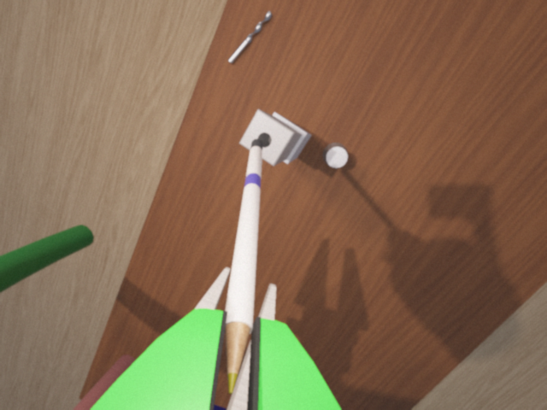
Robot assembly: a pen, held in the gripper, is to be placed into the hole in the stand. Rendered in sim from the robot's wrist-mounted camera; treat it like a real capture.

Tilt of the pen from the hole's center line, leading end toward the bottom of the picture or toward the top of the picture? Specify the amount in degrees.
up, 21°

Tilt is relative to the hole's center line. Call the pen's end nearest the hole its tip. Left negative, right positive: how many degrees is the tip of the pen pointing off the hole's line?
-11°

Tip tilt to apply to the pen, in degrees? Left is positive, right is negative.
-11°

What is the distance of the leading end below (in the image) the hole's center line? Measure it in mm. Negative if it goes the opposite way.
+2.1

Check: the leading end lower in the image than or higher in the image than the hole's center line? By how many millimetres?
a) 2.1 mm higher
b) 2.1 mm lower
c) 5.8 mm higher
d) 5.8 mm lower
b
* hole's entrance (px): [264, 140]
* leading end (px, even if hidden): [257, 143]
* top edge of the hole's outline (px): [264, 132]
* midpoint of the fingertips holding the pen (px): [240, 318]
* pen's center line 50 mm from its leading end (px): [252, 184]
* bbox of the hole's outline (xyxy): [257, 132, 271, 147]
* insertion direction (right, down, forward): [0.19, -0.24, 0.95]
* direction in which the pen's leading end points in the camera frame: [-0.01, -0.58, 0.82]
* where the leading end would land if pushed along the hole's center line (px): [271, 142]
